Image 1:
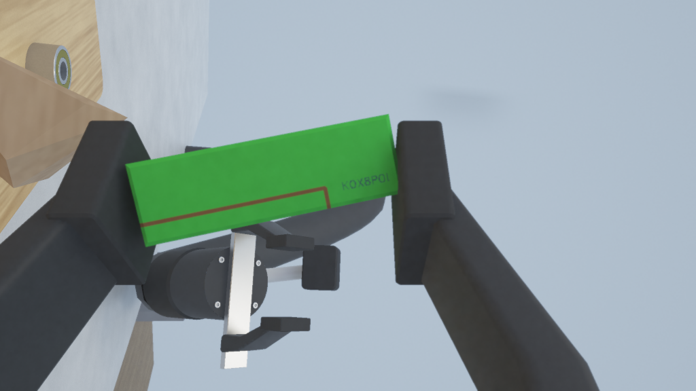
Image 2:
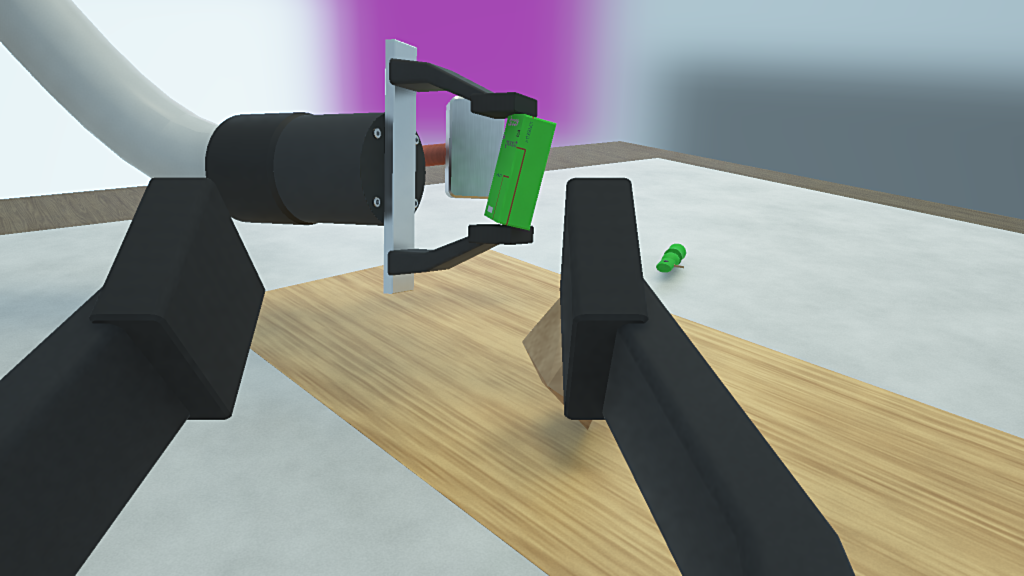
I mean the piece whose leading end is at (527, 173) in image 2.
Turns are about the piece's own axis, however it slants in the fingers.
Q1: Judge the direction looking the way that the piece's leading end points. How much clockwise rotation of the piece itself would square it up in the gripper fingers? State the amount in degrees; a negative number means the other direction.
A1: 11
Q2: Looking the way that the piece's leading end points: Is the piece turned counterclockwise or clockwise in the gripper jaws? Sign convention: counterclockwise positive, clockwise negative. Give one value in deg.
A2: 11
